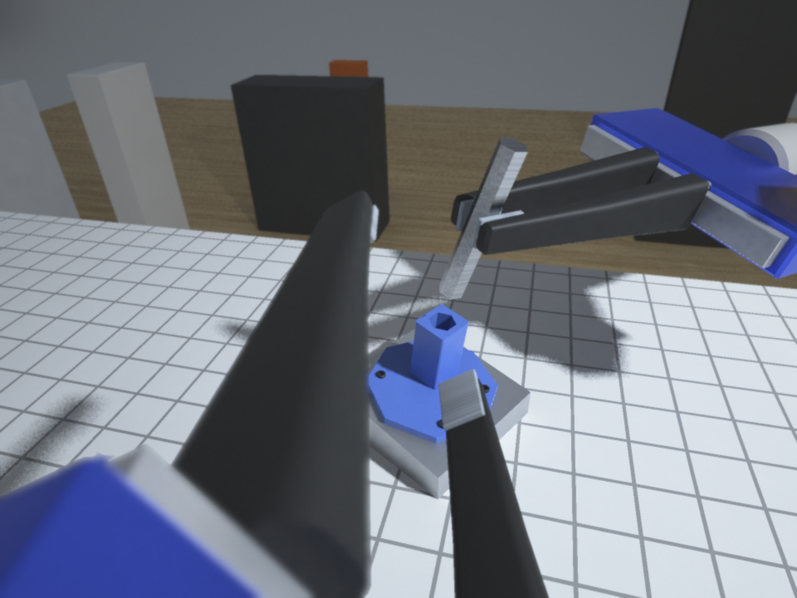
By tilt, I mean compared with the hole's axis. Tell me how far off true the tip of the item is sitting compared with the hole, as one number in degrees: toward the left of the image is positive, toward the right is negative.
11°

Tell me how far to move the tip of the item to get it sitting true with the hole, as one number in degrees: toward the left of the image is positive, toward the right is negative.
-11°

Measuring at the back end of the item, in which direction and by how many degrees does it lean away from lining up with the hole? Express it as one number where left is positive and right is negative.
-11°

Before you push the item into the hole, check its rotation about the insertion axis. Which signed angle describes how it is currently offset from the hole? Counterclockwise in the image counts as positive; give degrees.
-20°

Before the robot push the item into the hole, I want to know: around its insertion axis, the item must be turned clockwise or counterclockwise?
Counterclockwise

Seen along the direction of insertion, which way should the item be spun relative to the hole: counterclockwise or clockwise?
It should be spun counterclockwise.

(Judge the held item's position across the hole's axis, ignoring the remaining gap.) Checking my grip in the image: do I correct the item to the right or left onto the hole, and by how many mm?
Left, 1.4 mm

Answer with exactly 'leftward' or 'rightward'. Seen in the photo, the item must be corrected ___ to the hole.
leftward

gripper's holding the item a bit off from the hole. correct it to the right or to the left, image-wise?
to the left
